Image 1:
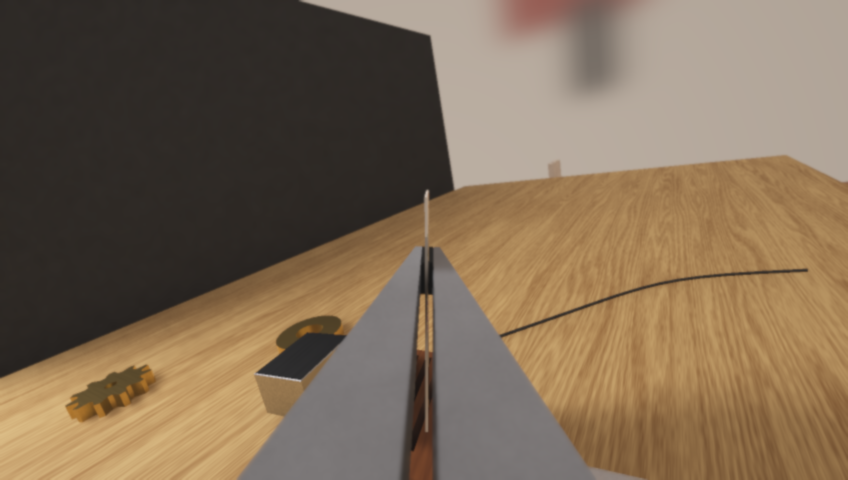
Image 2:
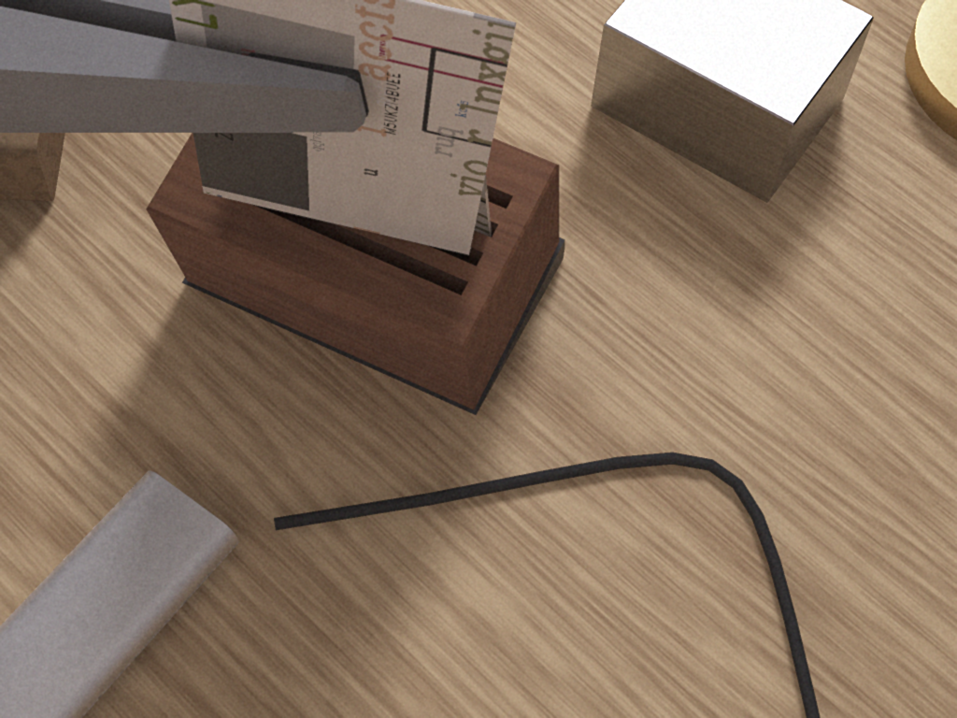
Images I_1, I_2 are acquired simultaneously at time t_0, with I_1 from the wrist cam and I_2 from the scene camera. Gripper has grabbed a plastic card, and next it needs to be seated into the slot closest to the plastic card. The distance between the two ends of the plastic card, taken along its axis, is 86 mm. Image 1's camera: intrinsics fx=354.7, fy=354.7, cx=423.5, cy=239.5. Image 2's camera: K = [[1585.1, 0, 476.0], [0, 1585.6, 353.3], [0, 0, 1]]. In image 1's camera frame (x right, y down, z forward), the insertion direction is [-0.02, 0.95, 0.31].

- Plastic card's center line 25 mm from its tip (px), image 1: (427, 336)
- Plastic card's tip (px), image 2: (336, 222)

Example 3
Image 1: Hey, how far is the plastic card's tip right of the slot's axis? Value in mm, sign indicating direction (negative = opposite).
-0.5
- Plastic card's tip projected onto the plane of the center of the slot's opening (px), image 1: (427, 397)
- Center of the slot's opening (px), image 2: (339, 234)
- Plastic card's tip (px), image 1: (427, 389)

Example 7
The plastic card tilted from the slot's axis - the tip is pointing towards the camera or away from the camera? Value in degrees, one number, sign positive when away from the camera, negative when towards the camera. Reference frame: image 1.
-8

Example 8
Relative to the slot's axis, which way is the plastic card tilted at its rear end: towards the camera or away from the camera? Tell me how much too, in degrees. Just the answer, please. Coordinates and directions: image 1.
8° away
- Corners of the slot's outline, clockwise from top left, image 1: (438, 359), (444, 360), (413, 451), (405, 449)
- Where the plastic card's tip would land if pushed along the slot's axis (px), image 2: (339, 231)

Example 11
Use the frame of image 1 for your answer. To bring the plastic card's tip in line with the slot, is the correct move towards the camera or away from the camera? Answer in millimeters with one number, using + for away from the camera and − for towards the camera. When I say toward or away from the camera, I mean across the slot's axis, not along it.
0.0

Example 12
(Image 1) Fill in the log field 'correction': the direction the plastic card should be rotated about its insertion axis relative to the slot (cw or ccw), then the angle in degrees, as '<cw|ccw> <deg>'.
cw 14

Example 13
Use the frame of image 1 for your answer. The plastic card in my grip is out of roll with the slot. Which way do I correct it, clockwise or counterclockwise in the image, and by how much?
Clockwise, by 14°.
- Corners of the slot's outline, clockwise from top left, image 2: (222, 175), (468, 281), (461, 295), (214, 187)
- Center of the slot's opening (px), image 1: (428, 397)
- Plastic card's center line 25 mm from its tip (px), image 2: (337, 166)

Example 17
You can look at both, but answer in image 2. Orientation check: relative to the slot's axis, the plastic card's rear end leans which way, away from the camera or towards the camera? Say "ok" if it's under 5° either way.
ok
